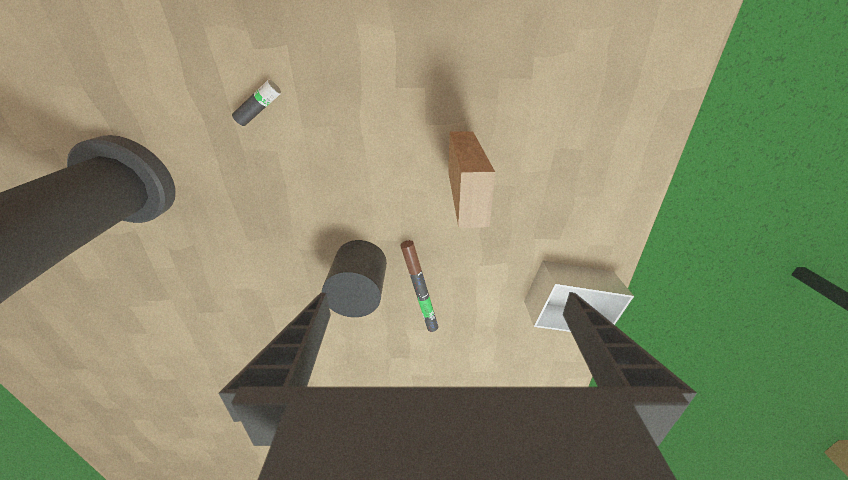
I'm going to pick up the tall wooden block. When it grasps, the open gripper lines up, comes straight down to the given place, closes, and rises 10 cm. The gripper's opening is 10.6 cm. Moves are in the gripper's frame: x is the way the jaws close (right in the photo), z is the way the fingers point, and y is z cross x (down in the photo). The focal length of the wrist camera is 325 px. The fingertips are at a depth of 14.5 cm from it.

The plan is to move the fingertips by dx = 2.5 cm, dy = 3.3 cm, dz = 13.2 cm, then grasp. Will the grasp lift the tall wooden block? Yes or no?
No

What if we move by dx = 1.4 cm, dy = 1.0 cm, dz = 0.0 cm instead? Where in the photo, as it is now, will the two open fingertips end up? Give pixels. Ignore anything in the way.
(363, 320) and (592, 320)

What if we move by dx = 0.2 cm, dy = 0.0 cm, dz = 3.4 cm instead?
(347, 259) and (544, 259)

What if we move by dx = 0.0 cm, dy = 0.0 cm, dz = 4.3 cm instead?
(348, 250) and (536, 250)

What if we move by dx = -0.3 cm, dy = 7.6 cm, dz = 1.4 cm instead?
(348, 382) and (523, 382)
